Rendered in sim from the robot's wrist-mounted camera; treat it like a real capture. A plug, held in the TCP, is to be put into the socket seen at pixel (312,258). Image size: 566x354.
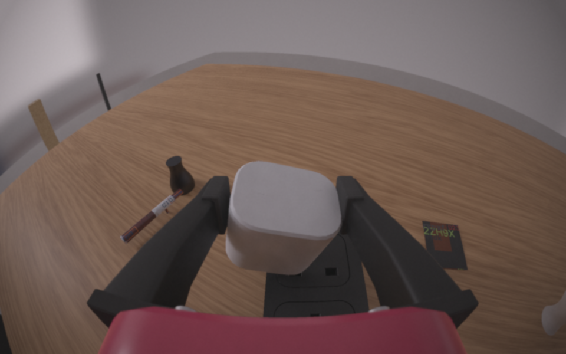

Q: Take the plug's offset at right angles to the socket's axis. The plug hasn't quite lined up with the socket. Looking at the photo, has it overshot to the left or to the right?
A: It has overshot to the left.
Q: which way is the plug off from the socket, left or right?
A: left
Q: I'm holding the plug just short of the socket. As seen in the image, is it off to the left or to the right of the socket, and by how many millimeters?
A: To the left, 30 mm
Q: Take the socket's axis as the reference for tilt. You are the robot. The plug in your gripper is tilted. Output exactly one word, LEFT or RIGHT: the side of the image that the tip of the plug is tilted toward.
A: LEFT
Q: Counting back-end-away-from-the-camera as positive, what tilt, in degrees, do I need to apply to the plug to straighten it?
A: 6 degrees
